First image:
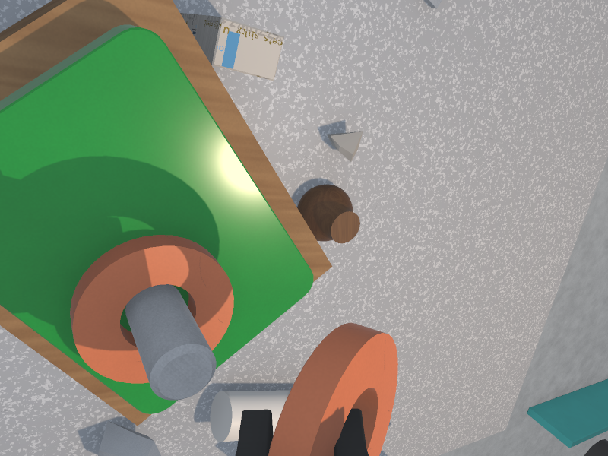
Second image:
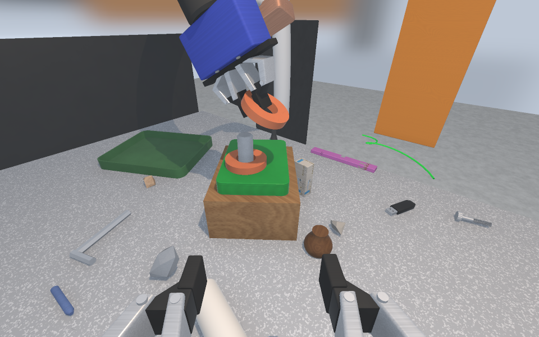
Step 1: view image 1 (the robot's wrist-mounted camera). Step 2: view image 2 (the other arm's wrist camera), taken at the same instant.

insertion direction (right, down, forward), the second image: [0.00, 0.86, 0.52]
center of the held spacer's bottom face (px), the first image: (324, 423)
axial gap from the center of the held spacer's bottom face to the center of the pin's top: 0.0355 m
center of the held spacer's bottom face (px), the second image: (263, 112)
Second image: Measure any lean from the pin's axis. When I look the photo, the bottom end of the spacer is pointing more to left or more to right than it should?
left
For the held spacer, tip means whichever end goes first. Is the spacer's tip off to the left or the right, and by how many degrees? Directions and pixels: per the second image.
The left, 26°
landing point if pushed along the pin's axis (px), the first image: (271, 350)
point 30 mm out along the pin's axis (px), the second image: (243, 112)
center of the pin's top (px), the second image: (244, 134)
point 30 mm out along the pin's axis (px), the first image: (217, 447)
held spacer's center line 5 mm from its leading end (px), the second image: (265, 109)
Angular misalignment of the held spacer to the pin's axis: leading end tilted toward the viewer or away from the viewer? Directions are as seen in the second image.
away
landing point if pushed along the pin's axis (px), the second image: (263, 139)
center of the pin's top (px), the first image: (185, 376)
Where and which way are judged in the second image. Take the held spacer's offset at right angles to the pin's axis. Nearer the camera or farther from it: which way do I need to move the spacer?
Farther from it.
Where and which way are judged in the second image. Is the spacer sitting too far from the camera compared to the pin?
No
